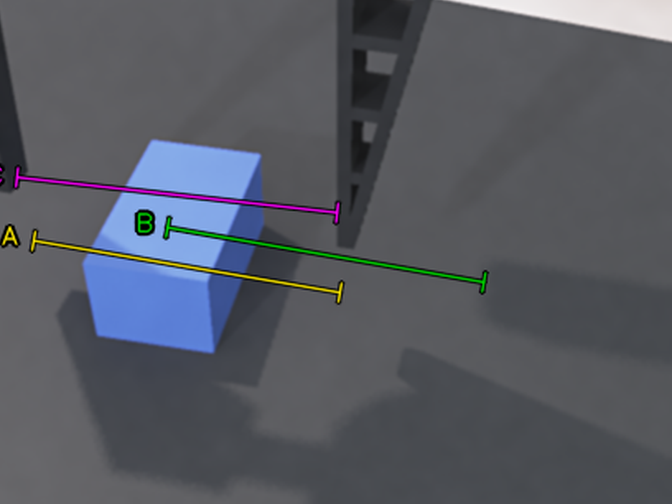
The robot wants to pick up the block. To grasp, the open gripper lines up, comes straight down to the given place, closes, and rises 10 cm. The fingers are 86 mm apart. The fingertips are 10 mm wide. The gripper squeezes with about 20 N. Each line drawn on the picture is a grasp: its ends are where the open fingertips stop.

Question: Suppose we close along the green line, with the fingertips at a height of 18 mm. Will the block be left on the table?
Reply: Yes.
